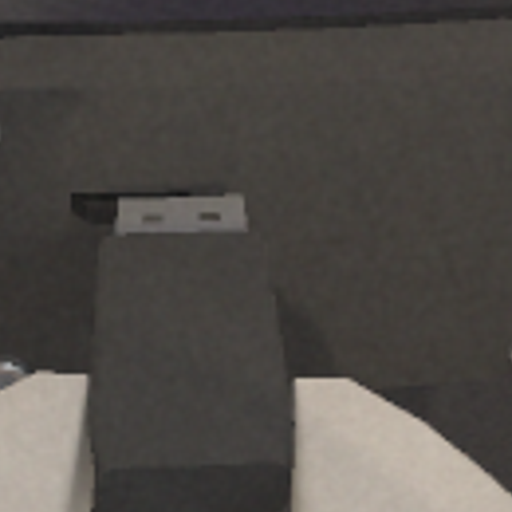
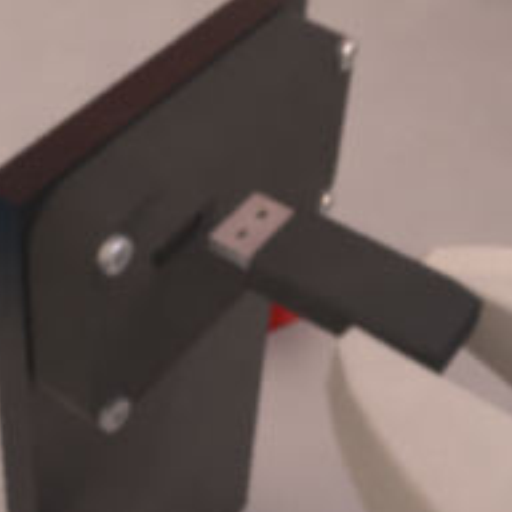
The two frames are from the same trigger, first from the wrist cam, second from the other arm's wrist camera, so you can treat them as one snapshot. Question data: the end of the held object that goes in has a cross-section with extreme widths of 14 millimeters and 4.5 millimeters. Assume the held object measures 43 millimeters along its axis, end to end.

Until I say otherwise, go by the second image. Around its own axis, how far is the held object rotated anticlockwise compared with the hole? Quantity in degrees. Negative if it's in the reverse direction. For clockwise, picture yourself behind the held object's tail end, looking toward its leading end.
0

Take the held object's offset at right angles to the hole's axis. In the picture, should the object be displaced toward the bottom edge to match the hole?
Yes

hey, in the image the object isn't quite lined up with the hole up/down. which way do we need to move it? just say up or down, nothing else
down

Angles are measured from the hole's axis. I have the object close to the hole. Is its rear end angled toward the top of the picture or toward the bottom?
Top

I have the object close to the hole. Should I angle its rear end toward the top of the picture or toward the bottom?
Bottom

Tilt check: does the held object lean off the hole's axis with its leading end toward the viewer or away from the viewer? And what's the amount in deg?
away, 1 degree
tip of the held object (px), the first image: (180, 212)
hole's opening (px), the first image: (131, 209)
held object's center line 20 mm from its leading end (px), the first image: (186, 324)
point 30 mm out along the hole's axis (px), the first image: (126, 382)
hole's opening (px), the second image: (177, 242)
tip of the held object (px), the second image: (231, 223)
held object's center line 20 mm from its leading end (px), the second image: (331, 274)
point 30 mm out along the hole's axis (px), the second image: (323, 326)
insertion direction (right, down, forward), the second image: [-0.78, -0.39, 0.49]
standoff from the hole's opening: 6.9 mm
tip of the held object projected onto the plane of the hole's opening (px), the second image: (198, 205)
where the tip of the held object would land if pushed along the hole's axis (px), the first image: (180, 177)

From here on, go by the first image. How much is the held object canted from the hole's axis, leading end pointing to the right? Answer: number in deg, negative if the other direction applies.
-1
